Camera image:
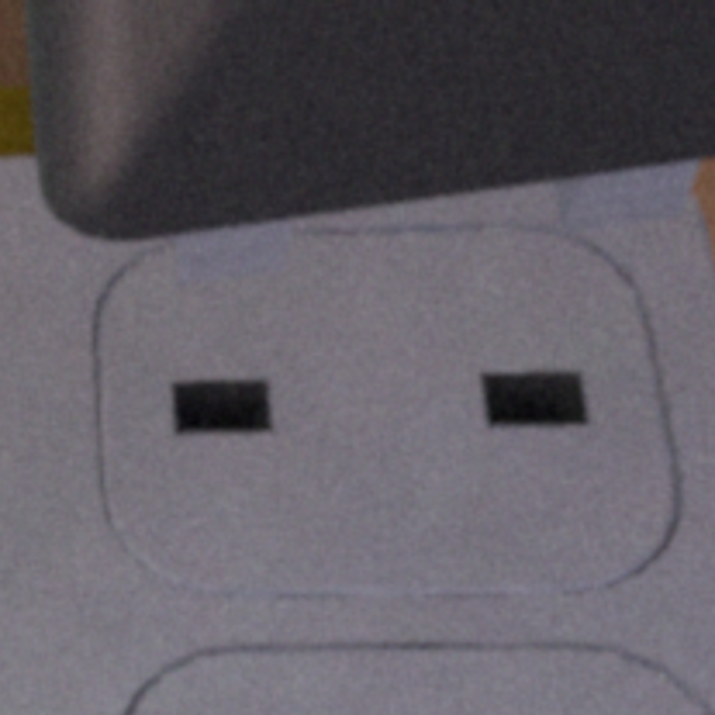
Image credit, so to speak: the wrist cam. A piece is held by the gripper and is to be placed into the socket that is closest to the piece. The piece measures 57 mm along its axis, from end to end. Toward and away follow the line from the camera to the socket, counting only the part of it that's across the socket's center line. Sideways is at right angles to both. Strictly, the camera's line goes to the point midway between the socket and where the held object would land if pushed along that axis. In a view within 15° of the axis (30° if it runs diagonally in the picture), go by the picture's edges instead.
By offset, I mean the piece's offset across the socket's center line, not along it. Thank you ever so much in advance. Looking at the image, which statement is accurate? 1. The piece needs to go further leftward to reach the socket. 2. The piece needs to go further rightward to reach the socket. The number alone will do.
2
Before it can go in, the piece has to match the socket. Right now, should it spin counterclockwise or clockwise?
clockwise
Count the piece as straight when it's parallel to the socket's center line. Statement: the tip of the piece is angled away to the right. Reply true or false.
true
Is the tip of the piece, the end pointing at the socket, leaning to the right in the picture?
Yes
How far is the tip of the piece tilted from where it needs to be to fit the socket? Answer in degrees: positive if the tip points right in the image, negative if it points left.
+7.2°
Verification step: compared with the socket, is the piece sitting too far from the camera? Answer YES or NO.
NO
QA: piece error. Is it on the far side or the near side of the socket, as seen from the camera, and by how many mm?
Near side, 3.8 mm
